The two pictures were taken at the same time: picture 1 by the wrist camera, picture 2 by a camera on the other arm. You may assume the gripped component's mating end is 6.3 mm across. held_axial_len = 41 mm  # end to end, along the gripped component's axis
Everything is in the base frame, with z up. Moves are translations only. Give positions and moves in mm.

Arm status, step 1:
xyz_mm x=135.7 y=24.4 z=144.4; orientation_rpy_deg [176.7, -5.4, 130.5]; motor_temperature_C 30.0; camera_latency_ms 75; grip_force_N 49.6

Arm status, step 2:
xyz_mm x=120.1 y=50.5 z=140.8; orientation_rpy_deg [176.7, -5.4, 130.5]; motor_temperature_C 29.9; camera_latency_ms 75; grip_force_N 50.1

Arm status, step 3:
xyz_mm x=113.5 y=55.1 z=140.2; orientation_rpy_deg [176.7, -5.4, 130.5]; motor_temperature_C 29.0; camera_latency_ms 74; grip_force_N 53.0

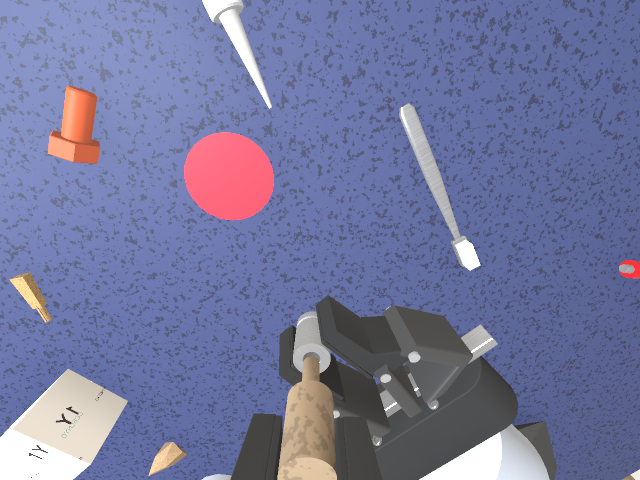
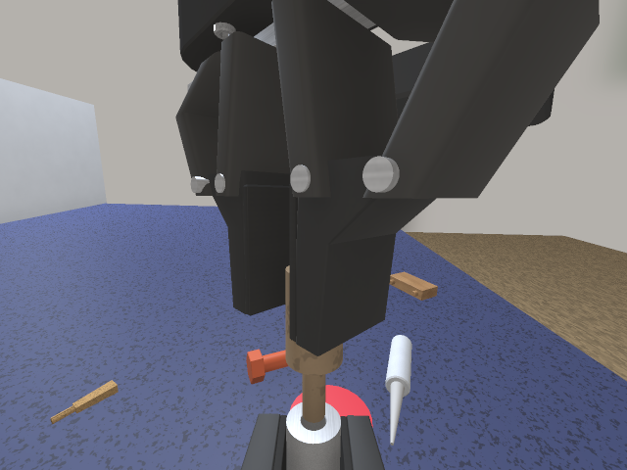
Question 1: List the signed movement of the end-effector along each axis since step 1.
x=-22.2 y=30.7 z=-4.2
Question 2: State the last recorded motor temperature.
29.0 C
